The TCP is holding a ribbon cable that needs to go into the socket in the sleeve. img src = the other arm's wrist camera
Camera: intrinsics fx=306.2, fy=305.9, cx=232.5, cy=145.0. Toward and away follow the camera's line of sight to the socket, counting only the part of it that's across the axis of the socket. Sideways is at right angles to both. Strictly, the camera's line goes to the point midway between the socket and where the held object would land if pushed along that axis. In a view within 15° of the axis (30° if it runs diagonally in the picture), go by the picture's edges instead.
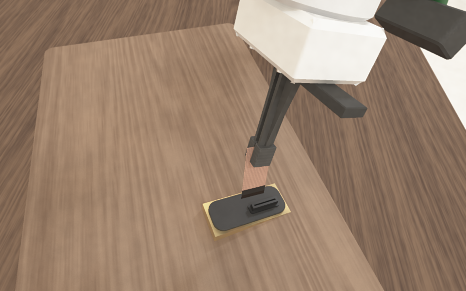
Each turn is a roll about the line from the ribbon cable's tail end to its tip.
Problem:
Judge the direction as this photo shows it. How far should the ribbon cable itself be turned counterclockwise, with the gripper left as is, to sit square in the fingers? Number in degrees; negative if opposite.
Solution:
2
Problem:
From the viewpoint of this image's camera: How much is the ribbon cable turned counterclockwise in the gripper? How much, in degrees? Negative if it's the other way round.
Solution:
-2
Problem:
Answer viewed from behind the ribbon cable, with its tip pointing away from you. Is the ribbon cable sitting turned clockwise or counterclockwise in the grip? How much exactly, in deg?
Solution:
2° clockwise
